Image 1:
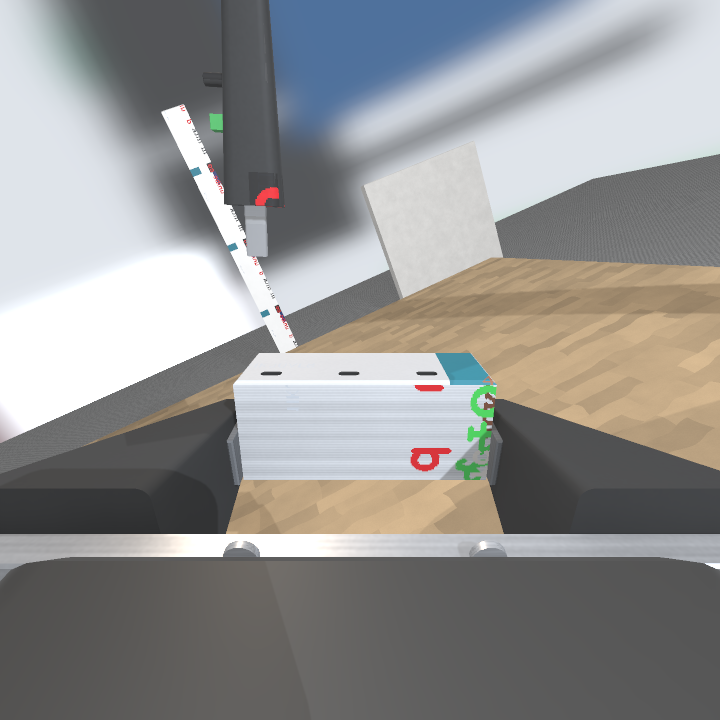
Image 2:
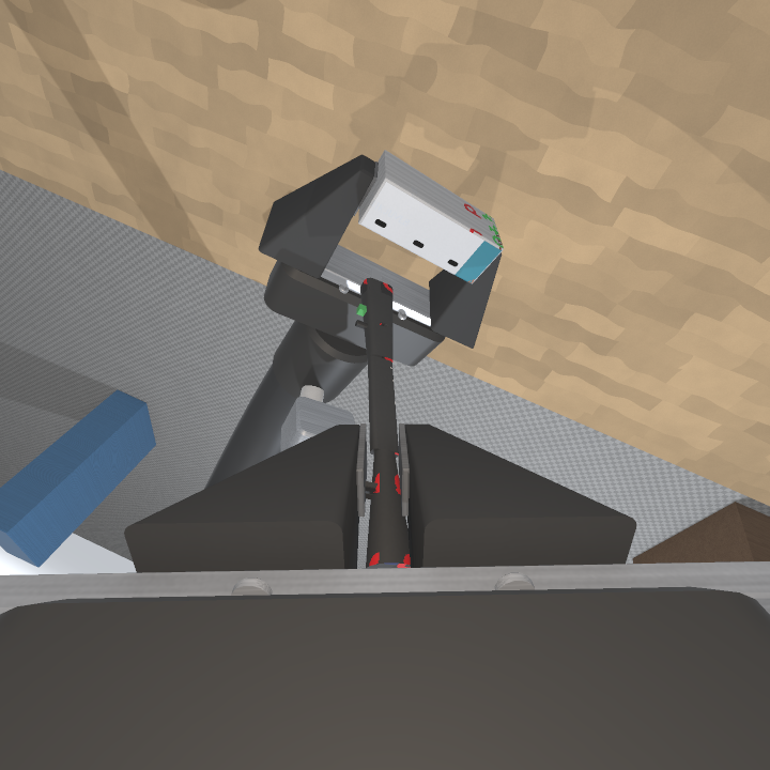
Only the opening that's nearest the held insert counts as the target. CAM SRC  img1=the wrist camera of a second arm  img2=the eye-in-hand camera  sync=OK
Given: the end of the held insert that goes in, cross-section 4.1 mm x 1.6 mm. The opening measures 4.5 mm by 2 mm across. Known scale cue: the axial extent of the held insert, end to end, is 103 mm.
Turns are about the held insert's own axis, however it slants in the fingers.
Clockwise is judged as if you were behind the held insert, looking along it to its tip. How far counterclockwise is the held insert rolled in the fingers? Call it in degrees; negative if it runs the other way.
-28
